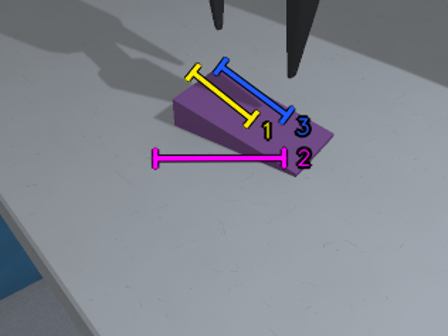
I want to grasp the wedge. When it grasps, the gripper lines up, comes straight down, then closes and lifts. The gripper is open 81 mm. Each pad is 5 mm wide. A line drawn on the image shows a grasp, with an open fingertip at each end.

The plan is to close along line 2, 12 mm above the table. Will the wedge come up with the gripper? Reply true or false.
false
